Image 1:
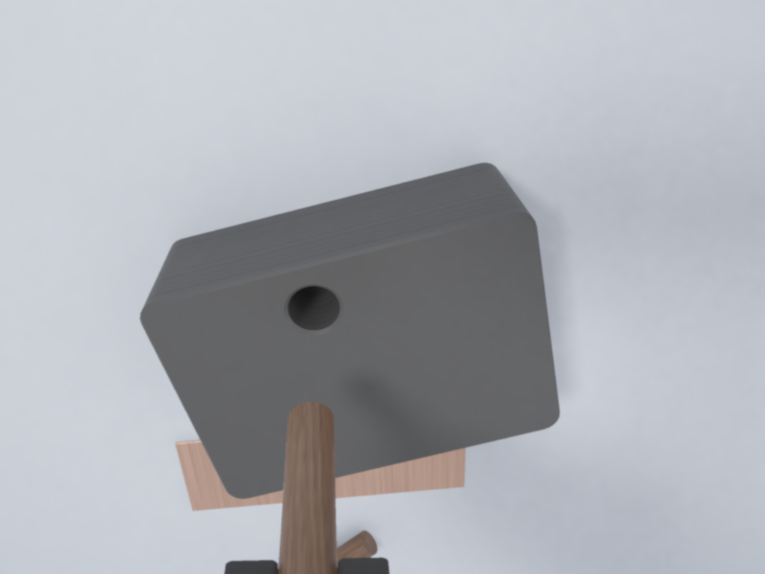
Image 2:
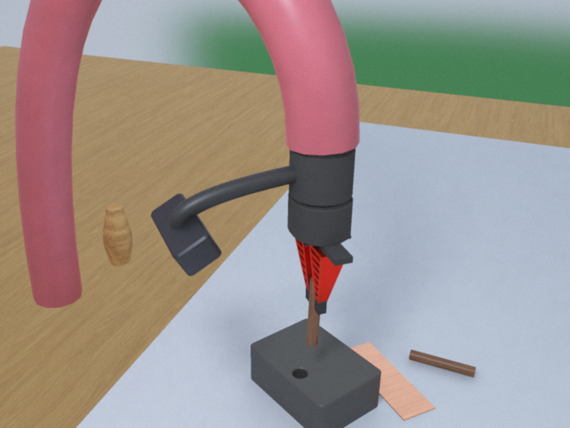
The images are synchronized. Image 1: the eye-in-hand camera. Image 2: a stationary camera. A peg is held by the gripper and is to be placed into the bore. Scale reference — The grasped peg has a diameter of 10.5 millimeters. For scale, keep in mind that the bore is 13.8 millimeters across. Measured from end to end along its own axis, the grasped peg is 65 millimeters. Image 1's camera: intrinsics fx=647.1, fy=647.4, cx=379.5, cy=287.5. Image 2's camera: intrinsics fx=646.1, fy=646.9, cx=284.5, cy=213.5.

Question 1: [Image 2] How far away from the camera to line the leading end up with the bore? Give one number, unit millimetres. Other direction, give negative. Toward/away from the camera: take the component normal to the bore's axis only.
-4.1

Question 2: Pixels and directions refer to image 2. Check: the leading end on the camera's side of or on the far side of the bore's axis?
Far side

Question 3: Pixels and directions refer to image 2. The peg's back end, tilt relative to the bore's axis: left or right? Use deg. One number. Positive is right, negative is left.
1

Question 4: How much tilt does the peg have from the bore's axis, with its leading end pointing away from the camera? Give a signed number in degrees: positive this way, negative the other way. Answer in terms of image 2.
-1

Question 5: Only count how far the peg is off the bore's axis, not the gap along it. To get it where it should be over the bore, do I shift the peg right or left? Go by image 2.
left

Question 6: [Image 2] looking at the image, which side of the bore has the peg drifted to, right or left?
right

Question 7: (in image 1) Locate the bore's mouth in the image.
(313, 310)

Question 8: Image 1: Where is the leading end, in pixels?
(311, 419)

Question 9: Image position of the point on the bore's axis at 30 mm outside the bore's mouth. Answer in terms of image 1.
(312, 380)

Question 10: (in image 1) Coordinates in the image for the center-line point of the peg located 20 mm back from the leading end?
(309, 486)

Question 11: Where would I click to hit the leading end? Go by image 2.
(312, 342)

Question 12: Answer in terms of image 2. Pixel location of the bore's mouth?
(300, 372)

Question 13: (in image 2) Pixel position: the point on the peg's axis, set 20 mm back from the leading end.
(313, 323)

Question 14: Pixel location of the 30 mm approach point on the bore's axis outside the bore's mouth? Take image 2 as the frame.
(300, 345)

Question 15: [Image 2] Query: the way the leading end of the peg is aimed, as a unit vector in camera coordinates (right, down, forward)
[-0.04, 0.90, 0.44]

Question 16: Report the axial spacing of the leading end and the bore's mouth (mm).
30.9

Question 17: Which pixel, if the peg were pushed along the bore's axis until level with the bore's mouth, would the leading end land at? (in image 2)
(310, 370)

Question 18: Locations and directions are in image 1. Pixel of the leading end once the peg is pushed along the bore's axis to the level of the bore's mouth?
(312, 343)
